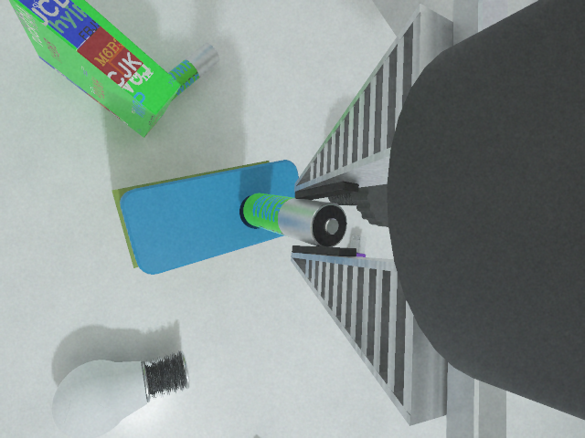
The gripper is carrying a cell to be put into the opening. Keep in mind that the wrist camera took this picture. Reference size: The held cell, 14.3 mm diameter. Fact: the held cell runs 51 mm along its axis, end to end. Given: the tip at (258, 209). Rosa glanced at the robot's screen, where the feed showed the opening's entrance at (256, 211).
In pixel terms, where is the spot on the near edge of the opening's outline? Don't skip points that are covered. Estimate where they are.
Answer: (239, 210)
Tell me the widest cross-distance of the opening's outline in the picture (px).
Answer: 35 px
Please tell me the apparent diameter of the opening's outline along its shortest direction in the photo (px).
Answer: 32 px
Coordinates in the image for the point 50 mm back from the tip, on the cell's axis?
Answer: (330, 226)
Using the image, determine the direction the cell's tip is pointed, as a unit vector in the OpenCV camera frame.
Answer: [-0.52, -0.12, 0.84]
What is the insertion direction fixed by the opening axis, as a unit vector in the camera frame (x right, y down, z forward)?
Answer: [-0.46, -0.06, 0.89]
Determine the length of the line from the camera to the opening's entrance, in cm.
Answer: 15.4 cm
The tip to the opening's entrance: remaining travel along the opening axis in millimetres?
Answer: 5 mm
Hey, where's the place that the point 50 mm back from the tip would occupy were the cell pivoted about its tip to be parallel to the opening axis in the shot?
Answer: (320, 215)
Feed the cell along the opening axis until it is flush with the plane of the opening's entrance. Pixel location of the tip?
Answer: (254, 209)
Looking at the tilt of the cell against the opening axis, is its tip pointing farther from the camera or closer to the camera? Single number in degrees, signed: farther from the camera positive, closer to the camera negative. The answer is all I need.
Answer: -5
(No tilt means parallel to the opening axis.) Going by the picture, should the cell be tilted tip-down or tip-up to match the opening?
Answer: tip-down
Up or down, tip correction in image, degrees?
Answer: Down 3°
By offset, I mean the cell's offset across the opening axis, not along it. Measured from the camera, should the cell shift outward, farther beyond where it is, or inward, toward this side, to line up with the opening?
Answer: Outward
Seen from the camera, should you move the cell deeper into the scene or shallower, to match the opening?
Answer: Deeper
